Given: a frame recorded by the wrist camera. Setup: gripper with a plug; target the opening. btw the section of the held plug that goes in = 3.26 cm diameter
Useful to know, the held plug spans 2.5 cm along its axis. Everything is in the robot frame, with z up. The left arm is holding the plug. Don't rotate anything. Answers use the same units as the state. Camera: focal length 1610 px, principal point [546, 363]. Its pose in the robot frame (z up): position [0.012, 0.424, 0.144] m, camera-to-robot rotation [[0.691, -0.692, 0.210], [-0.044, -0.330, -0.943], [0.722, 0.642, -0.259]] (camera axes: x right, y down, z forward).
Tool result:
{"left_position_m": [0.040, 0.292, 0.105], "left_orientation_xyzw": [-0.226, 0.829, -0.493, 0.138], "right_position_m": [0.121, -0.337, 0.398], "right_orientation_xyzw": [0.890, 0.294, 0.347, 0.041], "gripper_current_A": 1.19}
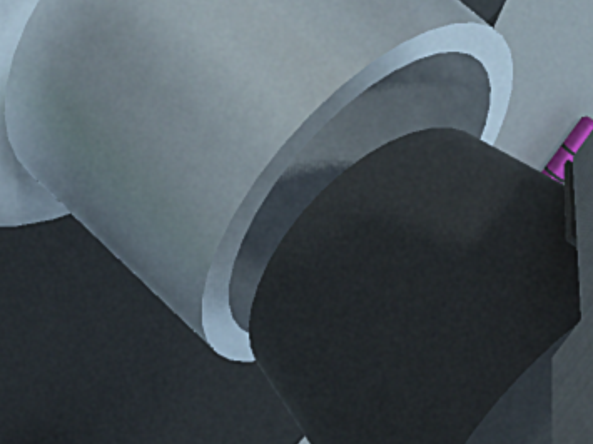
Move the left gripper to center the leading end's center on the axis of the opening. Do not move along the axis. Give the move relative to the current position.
[0.004, -0.002, 0.000]

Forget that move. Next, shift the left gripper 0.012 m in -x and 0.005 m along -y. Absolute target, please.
[0.028, 0.287, 0.105]

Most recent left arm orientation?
[-0.226, 0.829, -0.493, 0.138]
